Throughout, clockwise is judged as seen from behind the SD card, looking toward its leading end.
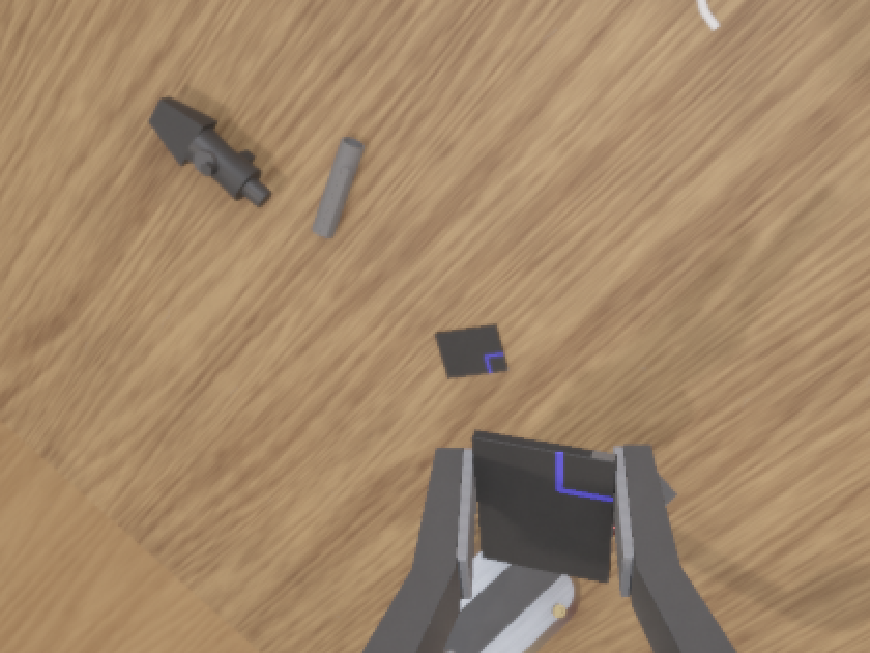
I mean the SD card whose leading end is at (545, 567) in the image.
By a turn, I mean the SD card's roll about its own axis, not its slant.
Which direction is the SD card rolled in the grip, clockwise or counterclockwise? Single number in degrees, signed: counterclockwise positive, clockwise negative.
-15.0
